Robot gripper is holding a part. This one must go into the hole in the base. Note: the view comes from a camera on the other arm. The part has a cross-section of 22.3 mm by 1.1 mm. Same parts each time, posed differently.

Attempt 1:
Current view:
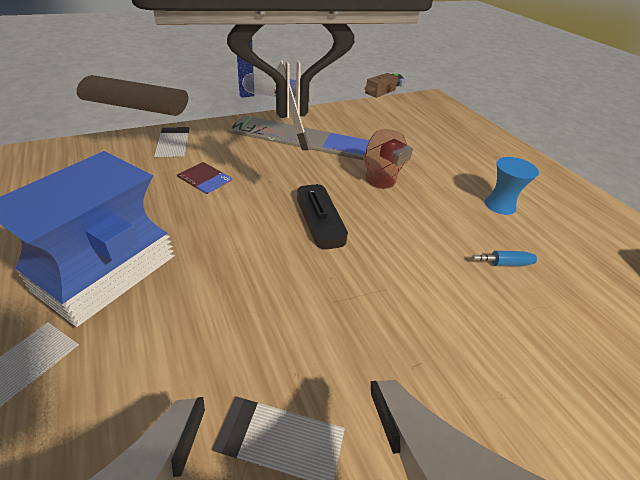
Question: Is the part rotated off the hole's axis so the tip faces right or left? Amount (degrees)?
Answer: right, 21°
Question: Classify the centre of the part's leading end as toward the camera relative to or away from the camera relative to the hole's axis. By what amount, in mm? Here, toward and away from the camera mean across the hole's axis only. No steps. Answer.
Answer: toward, 3.0 mm
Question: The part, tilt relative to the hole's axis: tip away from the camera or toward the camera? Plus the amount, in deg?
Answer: toward, 25°
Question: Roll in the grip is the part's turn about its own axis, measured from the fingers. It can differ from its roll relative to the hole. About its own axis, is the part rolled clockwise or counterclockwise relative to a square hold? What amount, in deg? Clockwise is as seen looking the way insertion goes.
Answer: clockwise, 4°
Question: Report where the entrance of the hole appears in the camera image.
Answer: (317, 201)
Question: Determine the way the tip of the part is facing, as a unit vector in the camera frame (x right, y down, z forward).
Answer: [0.30, 0.91, 0.28]

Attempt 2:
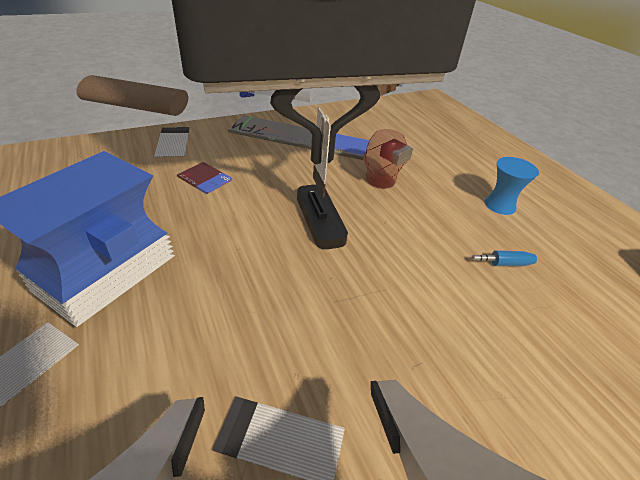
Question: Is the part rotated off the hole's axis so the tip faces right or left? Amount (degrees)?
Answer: 0°
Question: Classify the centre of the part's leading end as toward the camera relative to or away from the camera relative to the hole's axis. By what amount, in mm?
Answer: 0.0 mm
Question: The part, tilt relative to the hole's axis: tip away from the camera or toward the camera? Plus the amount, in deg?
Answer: 0°
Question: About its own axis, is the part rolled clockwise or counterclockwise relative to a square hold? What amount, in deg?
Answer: 0°
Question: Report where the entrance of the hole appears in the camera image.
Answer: (317, 201)
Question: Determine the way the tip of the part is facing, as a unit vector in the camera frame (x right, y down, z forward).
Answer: [-0.07, 0.74, 0.67]

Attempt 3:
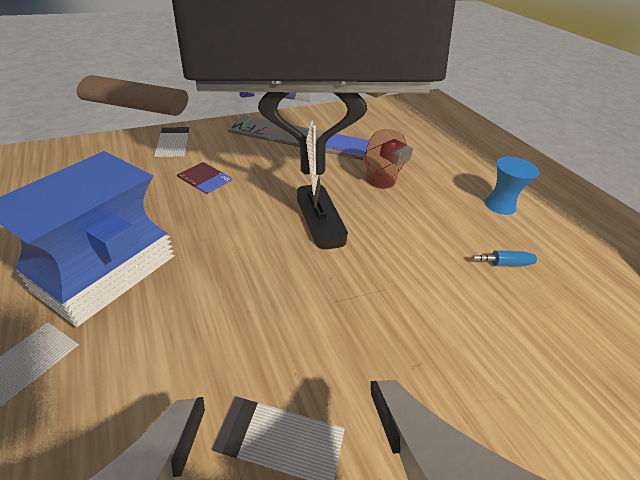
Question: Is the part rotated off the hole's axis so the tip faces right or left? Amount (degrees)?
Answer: right, 9°
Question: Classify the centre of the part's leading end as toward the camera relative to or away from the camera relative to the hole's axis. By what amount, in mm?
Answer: away, 0.4 mm
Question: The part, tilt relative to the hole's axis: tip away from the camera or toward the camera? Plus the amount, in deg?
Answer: away, 3°
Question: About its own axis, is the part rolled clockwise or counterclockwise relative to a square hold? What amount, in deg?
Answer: clockwise, 1°
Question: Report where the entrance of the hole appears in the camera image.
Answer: (317, 201)
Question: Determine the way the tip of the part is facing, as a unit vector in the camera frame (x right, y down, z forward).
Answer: [0.09, 0.71, 0.70]

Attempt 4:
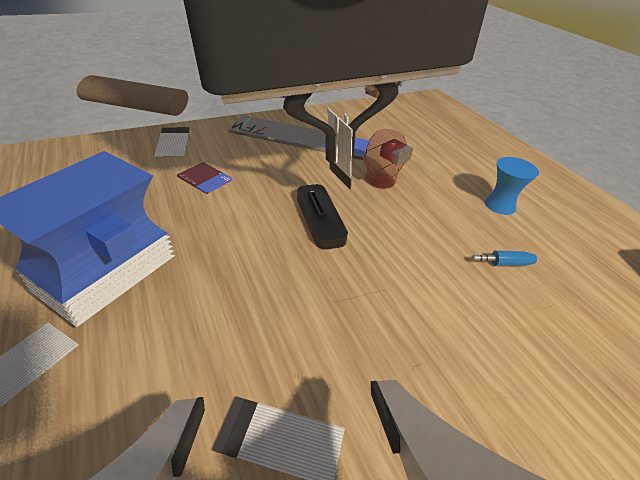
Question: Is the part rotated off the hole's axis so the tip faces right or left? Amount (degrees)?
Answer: right, 5°
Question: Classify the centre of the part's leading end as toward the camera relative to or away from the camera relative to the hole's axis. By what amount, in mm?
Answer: away, 9.6 mm
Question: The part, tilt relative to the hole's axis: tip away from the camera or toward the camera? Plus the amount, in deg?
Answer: away, 14°
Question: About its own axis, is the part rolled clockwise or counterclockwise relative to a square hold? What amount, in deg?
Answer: counterclockwise, 18°
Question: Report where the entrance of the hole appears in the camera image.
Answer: (317, 201)
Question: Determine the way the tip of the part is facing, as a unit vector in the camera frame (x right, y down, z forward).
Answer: [0.05, 0.56, 0.83]

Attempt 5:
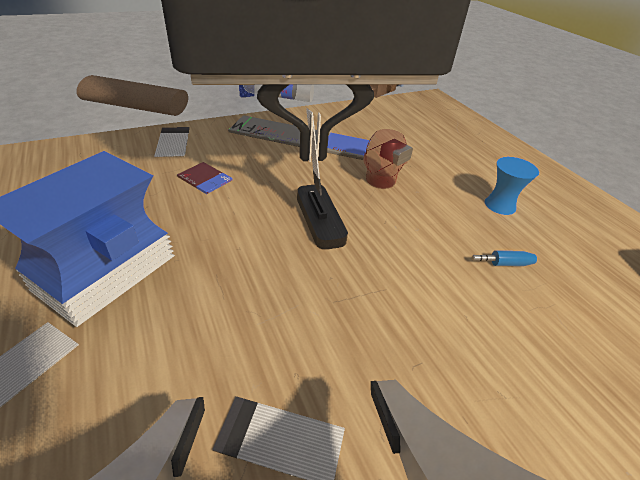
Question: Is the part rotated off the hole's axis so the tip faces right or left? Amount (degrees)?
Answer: right, 10°
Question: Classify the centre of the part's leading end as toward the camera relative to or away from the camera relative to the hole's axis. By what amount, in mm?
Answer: toward, 3.6 mm
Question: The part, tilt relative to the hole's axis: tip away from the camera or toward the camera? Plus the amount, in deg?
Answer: toward, 17°
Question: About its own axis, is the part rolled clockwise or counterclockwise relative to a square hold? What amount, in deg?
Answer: clockwise, 1°
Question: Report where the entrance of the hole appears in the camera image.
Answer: (317, 201)
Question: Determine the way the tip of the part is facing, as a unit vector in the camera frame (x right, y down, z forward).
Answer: [0.10, 0.90, 0.42]

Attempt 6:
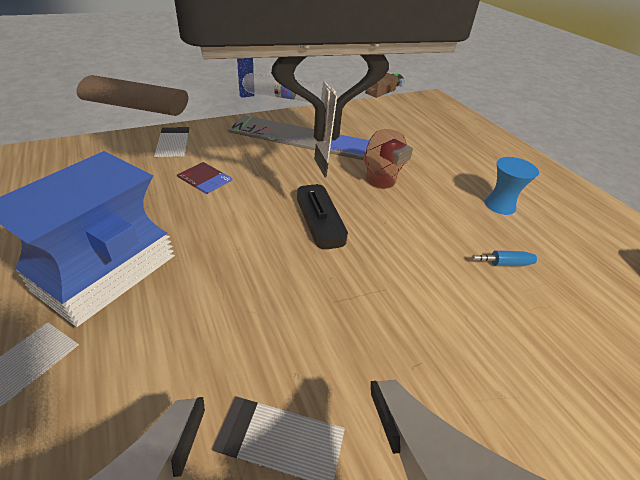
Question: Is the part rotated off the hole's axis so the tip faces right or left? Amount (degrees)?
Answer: left, 2°
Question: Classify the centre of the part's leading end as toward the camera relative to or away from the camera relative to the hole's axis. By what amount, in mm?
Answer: toward, 2.1 mm
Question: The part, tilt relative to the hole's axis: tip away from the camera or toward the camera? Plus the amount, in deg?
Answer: toward, 2°
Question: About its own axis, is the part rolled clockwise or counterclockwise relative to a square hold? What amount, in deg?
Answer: 0°
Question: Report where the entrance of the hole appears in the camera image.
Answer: (317, 201)
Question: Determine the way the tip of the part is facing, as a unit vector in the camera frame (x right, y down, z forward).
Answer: [-0.11, 0.76, 0.64]

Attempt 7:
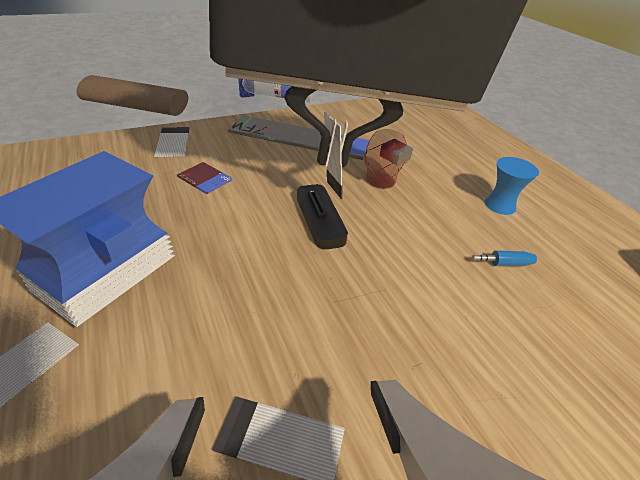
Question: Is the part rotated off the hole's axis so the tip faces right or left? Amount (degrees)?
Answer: right, 7°
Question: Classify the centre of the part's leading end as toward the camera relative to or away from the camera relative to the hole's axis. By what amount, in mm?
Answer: away, 3.0 mm
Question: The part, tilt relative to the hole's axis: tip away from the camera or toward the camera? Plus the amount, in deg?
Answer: toward, 2°
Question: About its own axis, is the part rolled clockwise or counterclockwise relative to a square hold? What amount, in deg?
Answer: counterclockwise, 18°
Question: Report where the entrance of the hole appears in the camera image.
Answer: (317, 201)
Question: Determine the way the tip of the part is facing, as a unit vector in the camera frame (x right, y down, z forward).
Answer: [0.05, 0.77, 0.64]

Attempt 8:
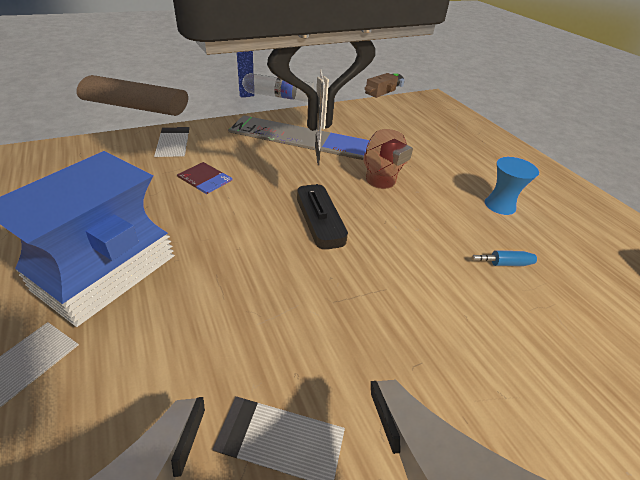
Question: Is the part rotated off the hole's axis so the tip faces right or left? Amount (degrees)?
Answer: 0°
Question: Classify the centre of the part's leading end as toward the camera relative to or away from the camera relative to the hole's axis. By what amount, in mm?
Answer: away, 7.8 mm
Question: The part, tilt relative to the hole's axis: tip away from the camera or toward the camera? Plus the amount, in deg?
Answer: 0°
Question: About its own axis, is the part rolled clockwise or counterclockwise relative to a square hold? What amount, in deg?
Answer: clockwise, 23°
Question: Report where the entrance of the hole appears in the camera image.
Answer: (317, 201)
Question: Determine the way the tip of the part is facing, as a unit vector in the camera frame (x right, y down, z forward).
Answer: [-0.07, 0.74, 0.67]
